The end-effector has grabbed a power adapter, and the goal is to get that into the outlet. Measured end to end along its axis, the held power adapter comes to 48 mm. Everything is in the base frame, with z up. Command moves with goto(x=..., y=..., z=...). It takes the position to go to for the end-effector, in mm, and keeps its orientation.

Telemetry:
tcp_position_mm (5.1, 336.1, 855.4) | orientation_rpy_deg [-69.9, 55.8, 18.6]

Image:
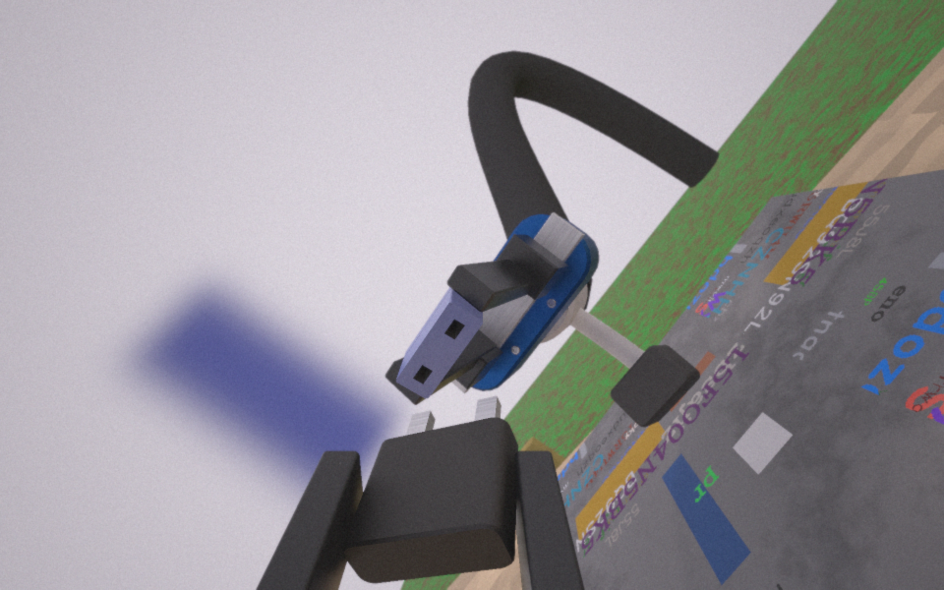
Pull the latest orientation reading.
[-69.9, 55.8, 18.6]
